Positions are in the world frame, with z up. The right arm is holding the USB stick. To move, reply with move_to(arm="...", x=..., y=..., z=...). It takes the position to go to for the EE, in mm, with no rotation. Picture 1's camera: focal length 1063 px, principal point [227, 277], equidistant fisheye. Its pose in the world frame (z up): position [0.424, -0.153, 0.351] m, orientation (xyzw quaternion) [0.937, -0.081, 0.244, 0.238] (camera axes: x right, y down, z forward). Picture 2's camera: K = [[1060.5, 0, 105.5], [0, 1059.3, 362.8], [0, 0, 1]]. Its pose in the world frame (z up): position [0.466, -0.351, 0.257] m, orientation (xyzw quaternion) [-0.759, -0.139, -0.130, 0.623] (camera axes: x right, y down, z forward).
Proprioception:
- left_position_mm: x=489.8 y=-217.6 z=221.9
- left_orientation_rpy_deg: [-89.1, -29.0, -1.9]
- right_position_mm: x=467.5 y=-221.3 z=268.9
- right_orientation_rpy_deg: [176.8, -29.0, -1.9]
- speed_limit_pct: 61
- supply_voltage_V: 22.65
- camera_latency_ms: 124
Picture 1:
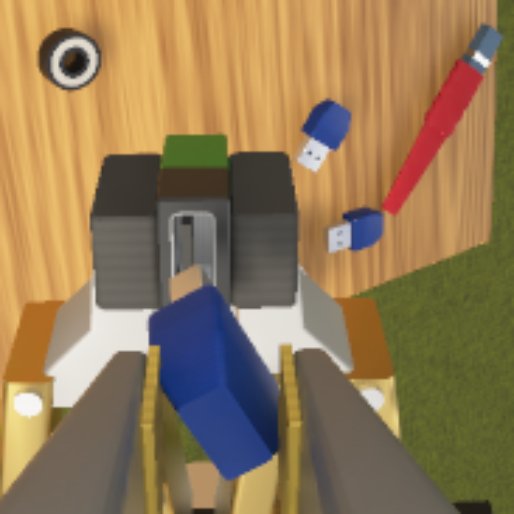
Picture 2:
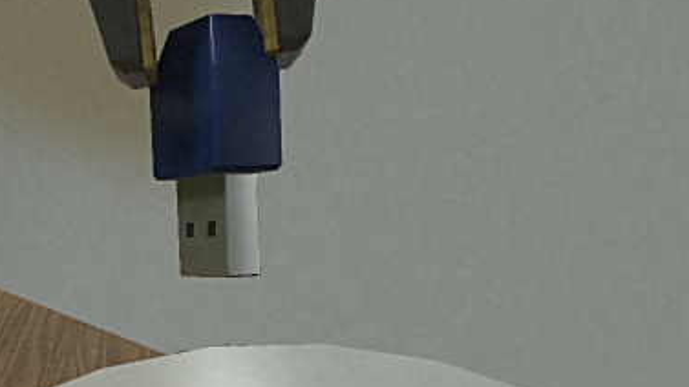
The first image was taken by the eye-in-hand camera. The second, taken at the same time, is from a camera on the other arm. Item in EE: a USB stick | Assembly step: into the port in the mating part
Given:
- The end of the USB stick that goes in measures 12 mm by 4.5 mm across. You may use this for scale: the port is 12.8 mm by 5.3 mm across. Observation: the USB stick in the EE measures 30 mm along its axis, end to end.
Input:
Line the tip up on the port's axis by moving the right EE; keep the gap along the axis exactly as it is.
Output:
move_to(arm="right", x=466.0, y=-218.9, z=267.9)
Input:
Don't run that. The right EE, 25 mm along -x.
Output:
move_to(arm="right", x=442.5, y=-221.3, z=268.9)
